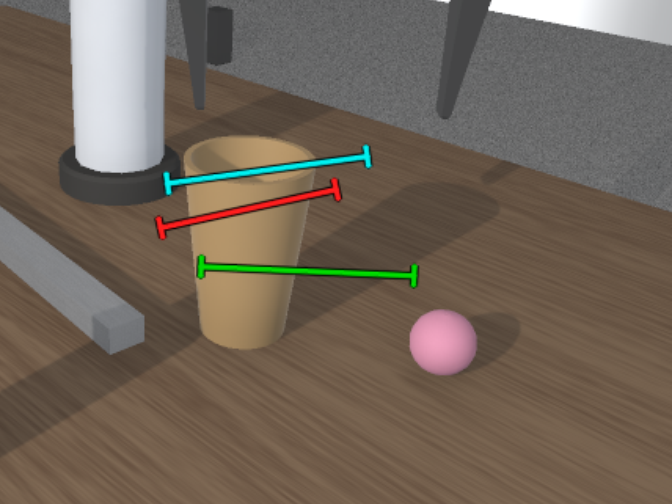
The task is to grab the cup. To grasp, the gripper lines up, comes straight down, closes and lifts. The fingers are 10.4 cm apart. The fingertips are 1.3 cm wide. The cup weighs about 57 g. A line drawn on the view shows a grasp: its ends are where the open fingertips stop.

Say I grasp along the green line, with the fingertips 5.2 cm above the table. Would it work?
No
